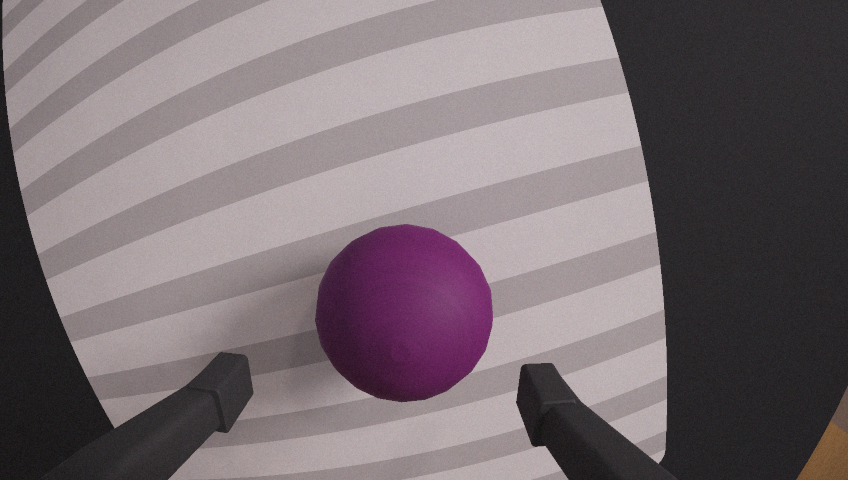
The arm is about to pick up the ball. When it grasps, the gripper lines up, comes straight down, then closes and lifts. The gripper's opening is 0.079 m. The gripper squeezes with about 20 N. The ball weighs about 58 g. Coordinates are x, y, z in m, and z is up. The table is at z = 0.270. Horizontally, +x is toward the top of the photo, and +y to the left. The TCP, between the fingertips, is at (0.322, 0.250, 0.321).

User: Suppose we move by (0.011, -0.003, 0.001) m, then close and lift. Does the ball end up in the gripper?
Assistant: No.

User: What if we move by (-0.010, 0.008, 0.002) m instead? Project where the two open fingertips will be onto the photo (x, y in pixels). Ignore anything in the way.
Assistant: (232, 403) and (489, 417)

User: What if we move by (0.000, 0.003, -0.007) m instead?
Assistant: (251, 364) and (504, 373)

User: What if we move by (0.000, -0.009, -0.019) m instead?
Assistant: (296, 349) and (532, 354)

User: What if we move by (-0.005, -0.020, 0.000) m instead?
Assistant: (314, 393) and (577, 393)

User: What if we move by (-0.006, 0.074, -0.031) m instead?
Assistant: (128, 333) and (295, 352)

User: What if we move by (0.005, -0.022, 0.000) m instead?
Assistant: (320, 365) and (591, 364)
